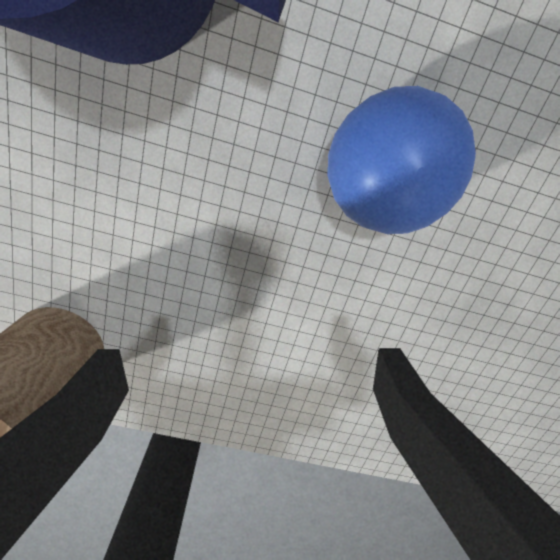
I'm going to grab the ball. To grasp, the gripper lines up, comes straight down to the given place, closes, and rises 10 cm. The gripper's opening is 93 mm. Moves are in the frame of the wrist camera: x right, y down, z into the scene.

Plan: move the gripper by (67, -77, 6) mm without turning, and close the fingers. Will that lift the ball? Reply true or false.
true

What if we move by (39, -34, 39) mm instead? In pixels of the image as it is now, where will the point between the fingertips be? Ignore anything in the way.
(338, 278)

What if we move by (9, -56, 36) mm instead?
(274, 232)
